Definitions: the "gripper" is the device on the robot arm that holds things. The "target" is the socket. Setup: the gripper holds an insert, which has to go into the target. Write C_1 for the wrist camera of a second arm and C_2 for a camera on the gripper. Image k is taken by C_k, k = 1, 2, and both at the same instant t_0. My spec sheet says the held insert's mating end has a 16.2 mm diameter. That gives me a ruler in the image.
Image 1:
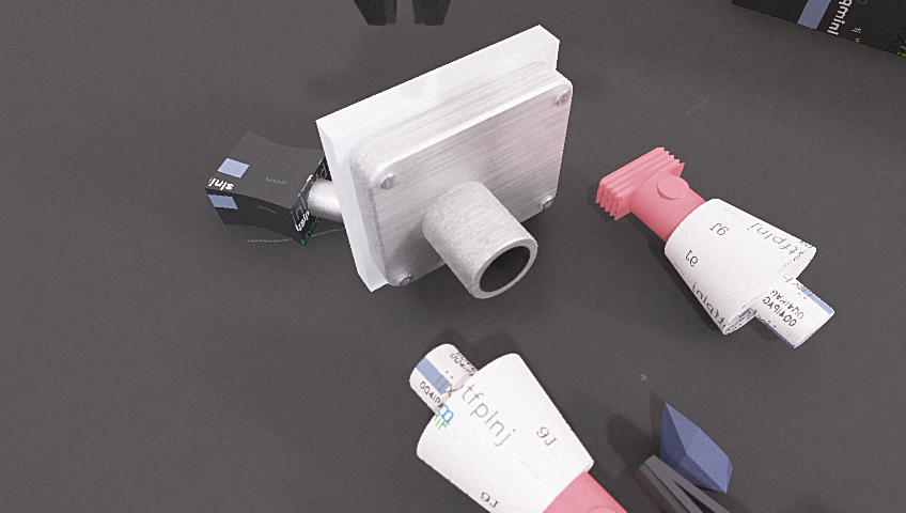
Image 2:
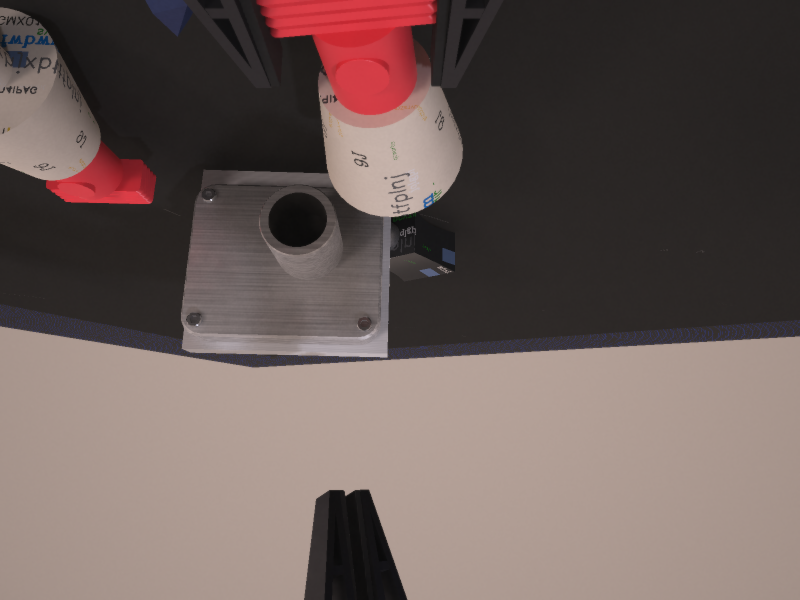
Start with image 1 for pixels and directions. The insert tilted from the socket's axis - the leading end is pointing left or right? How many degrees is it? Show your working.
Leading end at (431, 365)
30 mm back along its center line: (506, 444)
If it were straight, that would be at (493, 454)
The difference has a component of 15.9 px right
At about 3.92 px/mm, that's 15.9 / 3.92 = 4.1 mm
Its tail end leans asin(4.1 / 30) = 8° that way, so its leading end points left
Answer: left, 8°
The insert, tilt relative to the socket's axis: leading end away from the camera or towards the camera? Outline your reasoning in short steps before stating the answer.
If it were straight, the insert would be seen about 66° from end-on
It's seen about 69° from end-on
Its tail end leans 69 - 66 = 3° away from the camera, so its leading end points towards the camera
Answer: towards
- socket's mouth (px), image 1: (505, 269)
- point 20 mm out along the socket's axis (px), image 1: (548, 318)
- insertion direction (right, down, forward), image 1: [-0.55, -0.67, 0.50]
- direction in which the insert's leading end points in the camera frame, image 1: [-0.66, -0.60, 0.44]
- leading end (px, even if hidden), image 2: (400, 181)
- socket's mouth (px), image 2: (297, 219)
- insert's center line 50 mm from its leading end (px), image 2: (372, 71)
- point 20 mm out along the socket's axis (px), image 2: (286, 191)
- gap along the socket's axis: 9.7 mm
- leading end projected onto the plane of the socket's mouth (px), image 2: (400, 195)
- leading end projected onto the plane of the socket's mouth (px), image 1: (413, 339)
